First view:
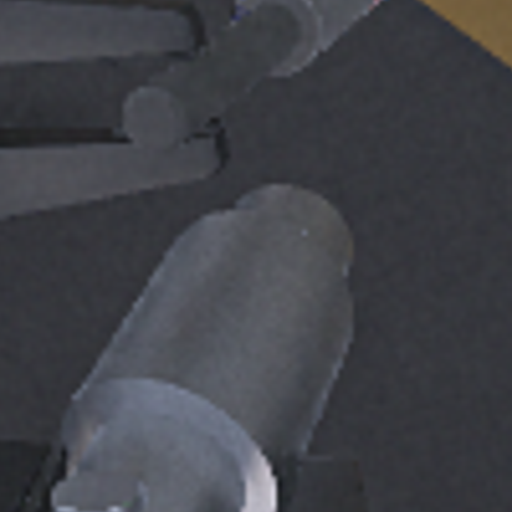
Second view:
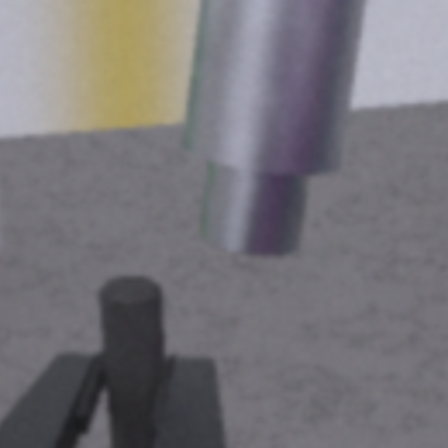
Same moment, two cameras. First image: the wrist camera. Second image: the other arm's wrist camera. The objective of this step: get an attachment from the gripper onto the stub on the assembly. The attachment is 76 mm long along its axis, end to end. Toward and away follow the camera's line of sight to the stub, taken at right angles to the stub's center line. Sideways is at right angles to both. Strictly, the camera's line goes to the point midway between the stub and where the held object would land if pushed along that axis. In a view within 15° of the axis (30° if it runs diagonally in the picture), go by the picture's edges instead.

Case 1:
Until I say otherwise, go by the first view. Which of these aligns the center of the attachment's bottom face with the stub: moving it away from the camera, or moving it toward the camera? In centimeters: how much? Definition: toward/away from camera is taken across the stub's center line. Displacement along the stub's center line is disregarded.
Away, 0.45 cm
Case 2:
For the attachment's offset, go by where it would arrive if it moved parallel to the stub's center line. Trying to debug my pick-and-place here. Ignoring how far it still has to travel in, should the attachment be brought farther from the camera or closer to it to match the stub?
Farther
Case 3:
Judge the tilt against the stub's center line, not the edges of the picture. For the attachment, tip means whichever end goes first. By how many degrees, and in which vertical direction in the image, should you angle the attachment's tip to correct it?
8° down
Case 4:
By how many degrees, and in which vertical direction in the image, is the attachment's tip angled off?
8° up
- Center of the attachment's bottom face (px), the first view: [290, 239]
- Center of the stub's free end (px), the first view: [151, 123]
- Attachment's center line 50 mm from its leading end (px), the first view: [172, 465]
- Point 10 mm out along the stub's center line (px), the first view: [121, 146]
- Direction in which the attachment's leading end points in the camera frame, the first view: [0.20, -0.38, 0.90]
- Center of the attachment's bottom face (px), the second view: [249, 240]
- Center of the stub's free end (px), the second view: [129, 284]
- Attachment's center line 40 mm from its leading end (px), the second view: [281, 17]
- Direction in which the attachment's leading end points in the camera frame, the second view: [-0.15, 0.98, 0.12]
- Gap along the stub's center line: 0.15 cm
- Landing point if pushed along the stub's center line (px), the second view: [249, 248]
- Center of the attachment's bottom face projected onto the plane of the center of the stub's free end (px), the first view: [294, 235]
